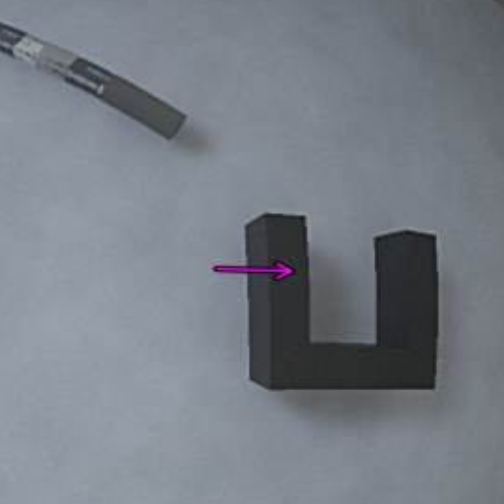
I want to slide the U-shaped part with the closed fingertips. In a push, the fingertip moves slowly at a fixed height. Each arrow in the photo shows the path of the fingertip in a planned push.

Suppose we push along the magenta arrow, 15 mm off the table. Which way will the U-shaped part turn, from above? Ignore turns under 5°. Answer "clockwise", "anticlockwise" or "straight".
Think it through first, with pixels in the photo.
The push goes from (216, 268) to (291, 271).
In the photo, it goes mostly right.
The center of mass is at (346, 321).
The push's line passes above the center of mass.
Pushing right, above the center of mass, turns it clockwise.
Answer: clockwise
